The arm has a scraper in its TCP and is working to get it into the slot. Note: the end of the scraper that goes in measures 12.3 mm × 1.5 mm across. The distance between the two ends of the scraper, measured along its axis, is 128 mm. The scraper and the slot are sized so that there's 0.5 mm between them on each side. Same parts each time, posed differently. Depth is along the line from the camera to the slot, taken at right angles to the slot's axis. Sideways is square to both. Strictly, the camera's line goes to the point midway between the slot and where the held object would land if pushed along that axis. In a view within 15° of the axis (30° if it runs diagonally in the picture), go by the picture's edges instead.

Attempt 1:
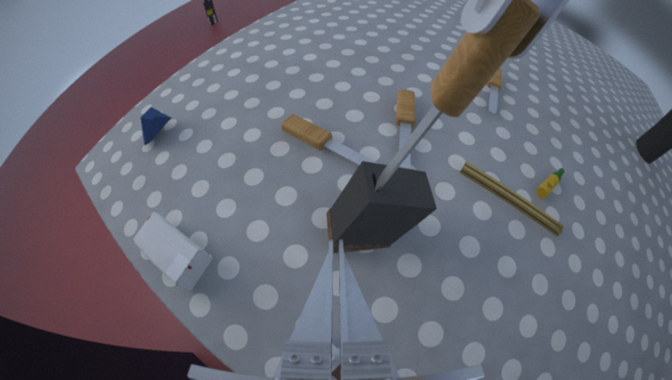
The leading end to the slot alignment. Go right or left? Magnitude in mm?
Left, 2.0 mm

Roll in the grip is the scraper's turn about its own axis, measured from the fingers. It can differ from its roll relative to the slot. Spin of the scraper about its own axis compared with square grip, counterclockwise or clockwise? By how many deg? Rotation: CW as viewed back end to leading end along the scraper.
Clockwise, 22.0°

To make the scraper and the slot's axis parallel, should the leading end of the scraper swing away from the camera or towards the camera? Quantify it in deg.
Towards, 2.4°

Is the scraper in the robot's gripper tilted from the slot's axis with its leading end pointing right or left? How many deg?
Right, 0.2°

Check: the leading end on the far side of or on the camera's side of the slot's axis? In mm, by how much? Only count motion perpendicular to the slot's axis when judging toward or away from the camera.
Camera's side, 2.2 mm

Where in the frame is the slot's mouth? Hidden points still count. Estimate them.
(375, 182)

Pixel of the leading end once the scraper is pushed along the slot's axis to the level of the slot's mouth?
(376, 186)

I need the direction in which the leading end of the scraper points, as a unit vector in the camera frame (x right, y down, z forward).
[-0.30, 0.50, 0.81]

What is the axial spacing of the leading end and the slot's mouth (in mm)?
0.3 mm

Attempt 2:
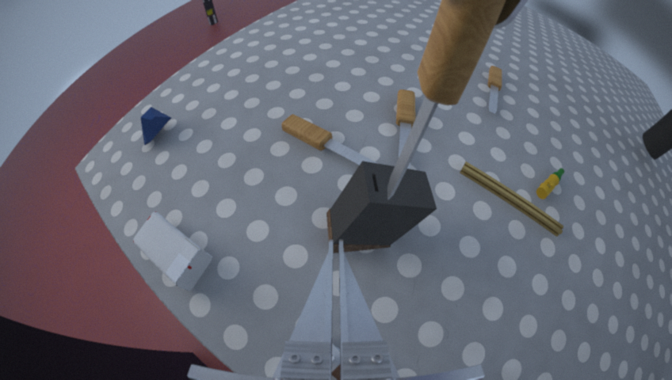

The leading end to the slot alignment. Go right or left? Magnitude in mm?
Left, 9.8 mm

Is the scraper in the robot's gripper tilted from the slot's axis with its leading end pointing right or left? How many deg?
Right, 10.2°

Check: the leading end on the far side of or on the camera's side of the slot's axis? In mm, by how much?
Camera's side, 9.4 mm

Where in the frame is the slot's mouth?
(375, 182)

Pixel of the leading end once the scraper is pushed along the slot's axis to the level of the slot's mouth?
(380, 201)

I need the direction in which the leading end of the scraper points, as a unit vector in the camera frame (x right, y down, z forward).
[-0.11, 0.56, 0.82]

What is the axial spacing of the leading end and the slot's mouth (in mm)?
9.8 mm

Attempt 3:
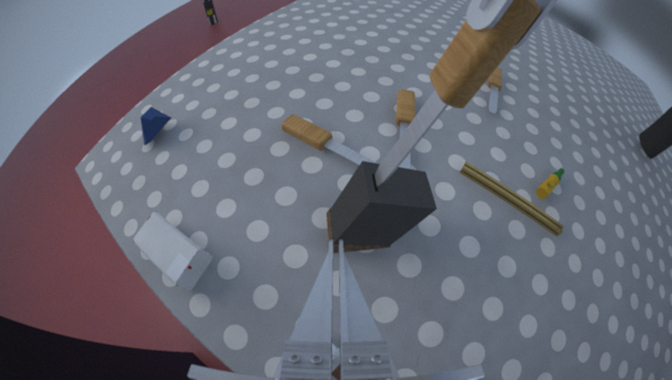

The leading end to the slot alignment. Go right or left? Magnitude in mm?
0.0 mm

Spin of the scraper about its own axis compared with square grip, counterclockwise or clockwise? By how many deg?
0.0°

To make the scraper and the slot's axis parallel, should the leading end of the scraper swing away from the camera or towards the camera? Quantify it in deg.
0.0°

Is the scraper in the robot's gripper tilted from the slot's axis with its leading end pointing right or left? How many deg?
0.0°

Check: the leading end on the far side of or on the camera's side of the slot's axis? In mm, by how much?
0.0 mm

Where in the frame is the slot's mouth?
(375, 182)

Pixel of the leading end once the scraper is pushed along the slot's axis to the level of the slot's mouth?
(375, 182)

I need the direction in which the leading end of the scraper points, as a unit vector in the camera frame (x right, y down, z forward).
[-0.33, 0.53, 0.78]

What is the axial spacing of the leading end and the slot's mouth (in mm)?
1.7 mm

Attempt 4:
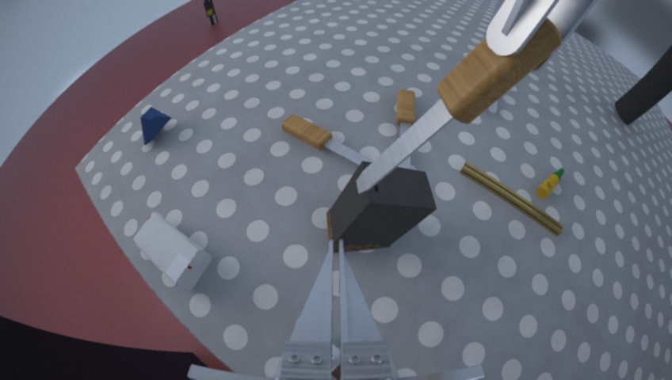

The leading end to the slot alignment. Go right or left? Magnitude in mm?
Right, 6.4 mm

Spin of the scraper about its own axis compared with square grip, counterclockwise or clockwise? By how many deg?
Clockwise, 6.9°

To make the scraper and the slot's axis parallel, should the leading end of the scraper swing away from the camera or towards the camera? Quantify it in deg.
Away, 7.4°

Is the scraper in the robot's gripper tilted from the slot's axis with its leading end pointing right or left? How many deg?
Left, 9.4°

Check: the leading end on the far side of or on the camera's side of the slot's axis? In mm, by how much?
Camera's side, 13.1 mm

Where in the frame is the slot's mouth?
(375, 182)

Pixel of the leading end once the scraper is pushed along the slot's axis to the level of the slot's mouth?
(356, 188)

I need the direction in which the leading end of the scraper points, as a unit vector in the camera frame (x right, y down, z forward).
[-0.52, 0.49, 0.70]

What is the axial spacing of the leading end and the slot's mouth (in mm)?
1.6 mm

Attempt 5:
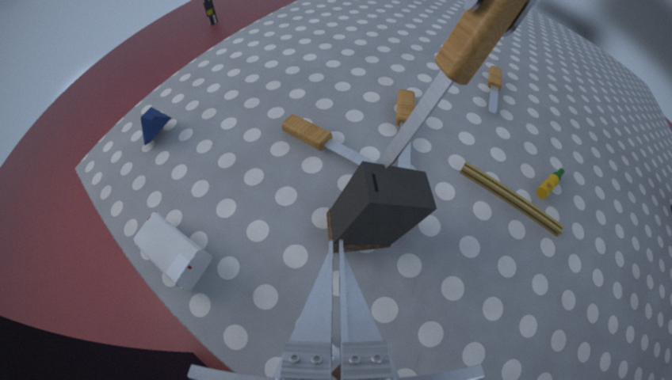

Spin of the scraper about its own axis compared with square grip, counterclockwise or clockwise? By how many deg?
Counterclockwise, 19.2°

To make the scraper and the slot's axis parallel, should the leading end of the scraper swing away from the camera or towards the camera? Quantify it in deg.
Away, 5.2°

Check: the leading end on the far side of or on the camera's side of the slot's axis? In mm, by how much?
Far side, 14.5 mm

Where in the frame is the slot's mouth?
(375, 182)

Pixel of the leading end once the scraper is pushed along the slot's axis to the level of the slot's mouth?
(381, 167)

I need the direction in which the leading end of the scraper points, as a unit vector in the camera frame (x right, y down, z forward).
[-0.36, 0.59, 0.72]

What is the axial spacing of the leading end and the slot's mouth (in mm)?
4.1 mm

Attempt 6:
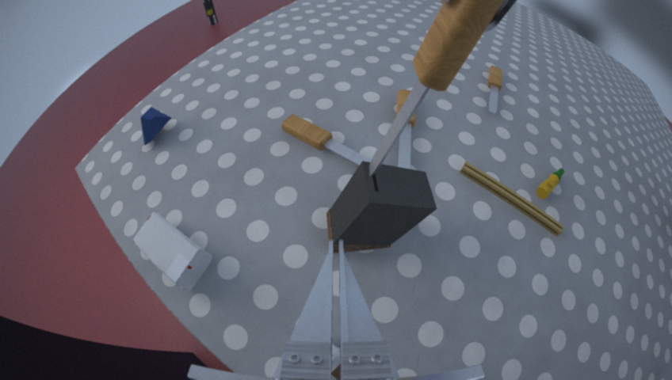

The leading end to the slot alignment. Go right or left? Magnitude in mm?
Right, 6.7 mm

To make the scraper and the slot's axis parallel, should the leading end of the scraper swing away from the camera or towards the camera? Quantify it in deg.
Towards, 2.0°

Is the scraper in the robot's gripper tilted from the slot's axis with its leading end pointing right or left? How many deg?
Right, 2.8°

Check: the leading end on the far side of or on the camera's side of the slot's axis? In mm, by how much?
Far side, 2.0 mm

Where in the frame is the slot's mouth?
(375, 182)

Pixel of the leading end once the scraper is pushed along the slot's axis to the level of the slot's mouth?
(367, 174)

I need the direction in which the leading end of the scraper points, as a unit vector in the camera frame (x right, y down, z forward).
[-0.27, 0.54, 0.80]

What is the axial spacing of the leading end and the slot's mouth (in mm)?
3.1 mm
